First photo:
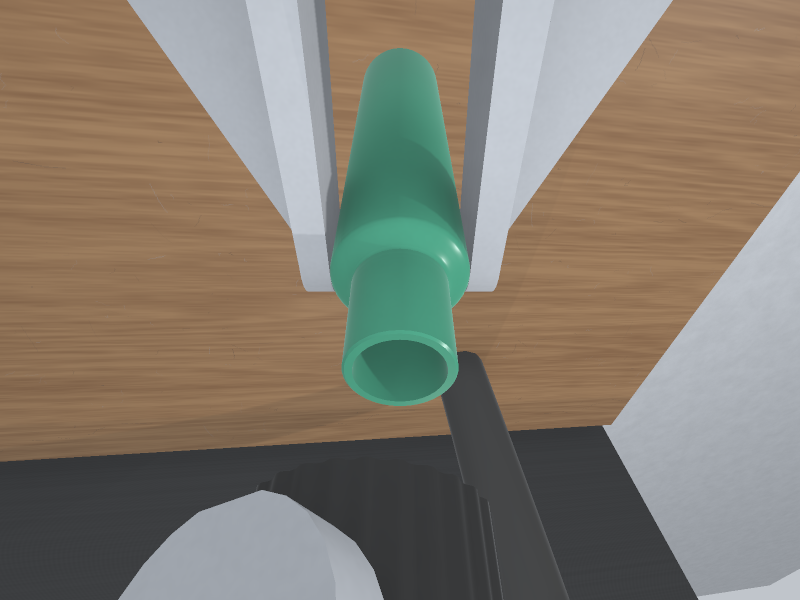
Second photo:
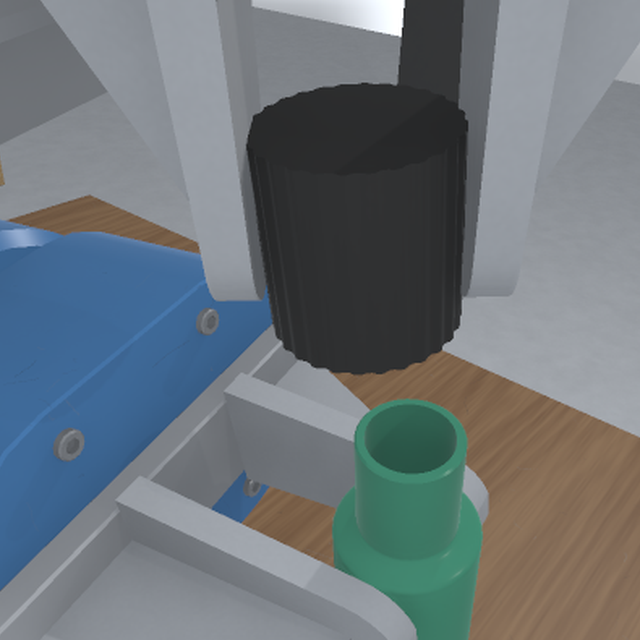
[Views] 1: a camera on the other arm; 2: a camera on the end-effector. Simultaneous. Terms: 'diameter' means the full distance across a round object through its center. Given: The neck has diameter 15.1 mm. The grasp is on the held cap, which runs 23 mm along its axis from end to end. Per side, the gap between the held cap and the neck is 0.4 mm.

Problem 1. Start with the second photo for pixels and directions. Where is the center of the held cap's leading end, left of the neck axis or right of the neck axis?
left

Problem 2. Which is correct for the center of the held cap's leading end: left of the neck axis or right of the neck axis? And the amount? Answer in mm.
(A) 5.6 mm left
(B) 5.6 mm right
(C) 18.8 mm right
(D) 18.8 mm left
A

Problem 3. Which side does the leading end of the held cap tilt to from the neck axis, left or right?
right

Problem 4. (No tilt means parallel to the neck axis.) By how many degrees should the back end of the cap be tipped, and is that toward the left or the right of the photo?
2°, toward the right.

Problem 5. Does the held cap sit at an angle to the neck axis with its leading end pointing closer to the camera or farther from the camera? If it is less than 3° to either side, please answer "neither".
neither
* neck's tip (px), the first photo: [400, 372]
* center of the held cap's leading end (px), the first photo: [368, 526]
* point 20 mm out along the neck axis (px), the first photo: [400, 534]
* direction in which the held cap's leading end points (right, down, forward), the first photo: [0.00, -0.64, 0.77]
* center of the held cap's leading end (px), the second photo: [366, 312]
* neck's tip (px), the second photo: [410, 437]
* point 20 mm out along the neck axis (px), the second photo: [414, 320]
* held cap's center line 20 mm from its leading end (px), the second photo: [356, 153]
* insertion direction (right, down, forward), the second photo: [0.02, 0.78, 0.62]
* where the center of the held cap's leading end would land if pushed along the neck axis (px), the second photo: [368, 437]
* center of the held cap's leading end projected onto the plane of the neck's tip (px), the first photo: [377, 346]

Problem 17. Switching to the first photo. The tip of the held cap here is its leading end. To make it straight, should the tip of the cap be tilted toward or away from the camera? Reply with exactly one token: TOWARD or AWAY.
TOWARD

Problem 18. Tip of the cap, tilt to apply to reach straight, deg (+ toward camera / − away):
3°
